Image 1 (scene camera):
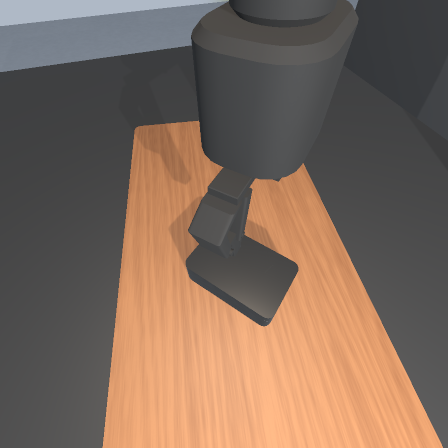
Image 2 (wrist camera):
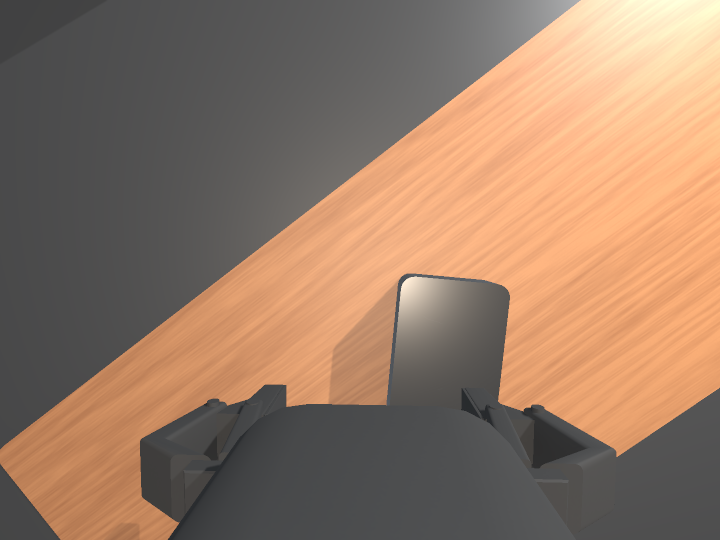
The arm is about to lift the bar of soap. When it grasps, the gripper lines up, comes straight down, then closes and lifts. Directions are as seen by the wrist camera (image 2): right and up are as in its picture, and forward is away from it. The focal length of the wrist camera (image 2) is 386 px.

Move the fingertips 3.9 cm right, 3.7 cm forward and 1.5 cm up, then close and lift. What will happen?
It's held firmly, and lifts cleanly.
